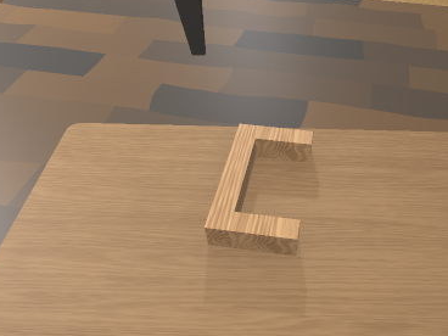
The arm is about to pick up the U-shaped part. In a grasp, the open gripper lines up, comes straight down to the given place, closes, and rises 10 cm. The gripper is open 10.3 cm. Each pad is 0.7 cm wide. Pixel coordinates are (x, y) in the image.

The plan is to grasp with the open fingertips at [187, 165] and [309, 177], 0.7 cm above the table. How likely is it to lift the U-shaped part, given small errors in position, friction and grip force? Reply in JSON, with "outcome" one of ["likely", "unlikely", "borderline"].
{"outcome": "likely"}
